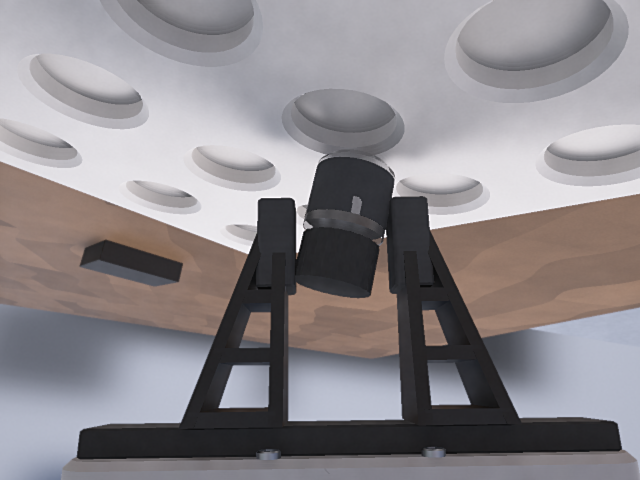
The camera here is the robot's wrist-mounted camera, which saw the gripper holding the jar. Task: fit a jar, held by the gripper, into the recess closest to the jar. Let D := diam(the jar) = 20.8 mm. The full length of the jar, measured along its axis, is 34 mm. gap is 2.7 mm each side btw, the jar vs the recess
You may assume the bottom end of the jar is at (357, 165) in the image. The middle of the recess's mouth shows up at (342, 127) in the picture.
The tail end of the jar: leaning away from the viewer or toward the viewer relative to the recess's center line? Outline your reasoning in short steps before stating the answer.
If it were straight, the jar would be seen about 62° from end-on
It's seen about 64° from end-on
Its tail end leans 64 - 62 = 2° away from the viewer, so its leading end points toward the viewer
So: away
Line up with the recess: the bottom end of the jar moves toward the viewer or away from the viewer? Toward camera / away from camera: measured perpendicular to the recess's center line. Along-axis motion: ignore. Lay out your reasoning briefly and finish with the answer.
Leading end at (357, 165), recess at (342, 127)
Gap along the axis ≈ 4.0 mm
Pushed straight in, it lands at (359, 152)
Its miss has a component of 23.0 px away from the viewer
Scale that way ≈ 2.03 px/mm
Offset = 23.0 / 2.03 = 11.3 mm
So: toward
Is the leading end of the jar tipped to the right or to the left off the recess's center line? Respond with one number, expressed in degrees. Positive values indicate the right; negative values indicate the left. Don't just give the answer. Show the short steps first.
Leading end at (357, 165)
30 mm back along its center line: (334, 273)
If it were straight, that would be at (345, 274)
The difference has a component of 11.4 px to the left
At about 4.06 px/mm, that's 11.4 / 4.06 = 2.8 mm
Its tail end leans asin(2.8 / 30) = 5° that way, so its leading end points to the right
So: 5
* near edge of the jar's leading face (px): (359, 150)
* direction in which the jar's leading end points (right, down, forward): [0.22, -0.93, 0.28]
